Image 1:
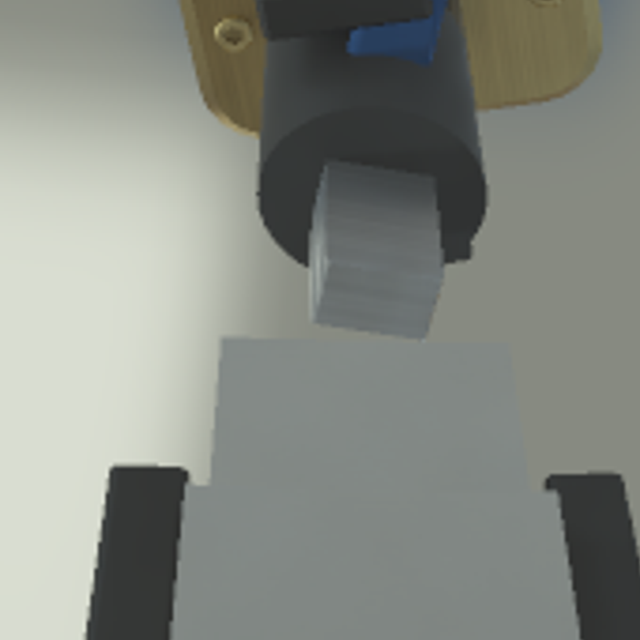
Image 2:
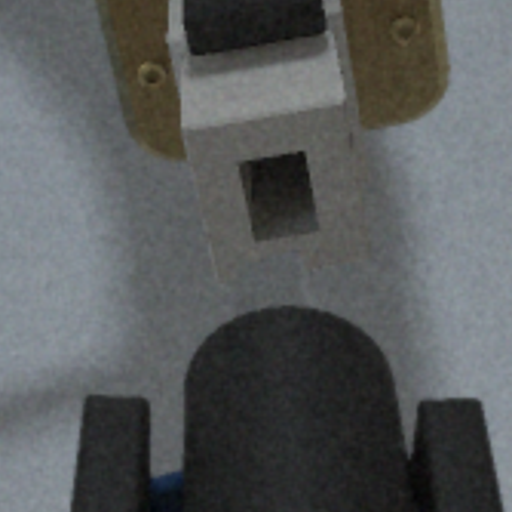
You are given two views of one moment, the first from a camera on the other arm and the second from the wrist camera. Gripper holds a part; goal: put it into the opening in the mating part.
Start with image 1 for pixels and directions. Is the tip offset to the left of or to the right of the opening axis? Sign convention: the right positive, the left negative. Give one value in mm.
+1.7
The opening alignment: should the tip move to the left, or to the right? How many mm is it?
1.7 mm left
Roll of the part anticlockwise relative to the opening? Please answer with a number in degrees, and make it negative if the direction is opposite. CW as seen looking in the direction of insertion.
+9
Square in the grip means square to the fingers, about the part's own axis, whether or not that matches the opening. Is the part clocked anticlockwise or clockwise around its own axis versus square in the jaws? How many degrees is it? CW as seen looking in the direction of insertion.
21° anticlockwise
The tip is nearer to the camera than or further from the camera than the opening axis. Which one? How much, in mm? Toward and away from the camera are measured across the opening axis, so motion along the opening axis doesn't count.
0.7 mm nearer
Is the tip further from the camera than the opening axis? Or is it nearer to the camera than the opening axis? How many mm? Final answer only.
0.7 mm nearer
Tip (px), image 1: (377, 302)
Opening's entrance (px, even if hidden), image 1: (360, 430)
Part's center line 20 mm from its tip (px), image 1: (371, 178)
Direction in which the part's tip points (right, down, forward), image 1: [-0.01, 0.37, -0.93]
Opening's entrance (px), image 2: (279, 197)
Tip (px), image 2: (281, 294)
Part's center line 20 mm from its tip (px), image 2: (292, 420)
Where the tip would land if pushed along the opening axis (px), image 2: (274, 211)
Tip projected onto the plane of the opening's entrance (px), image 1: (382, 422)
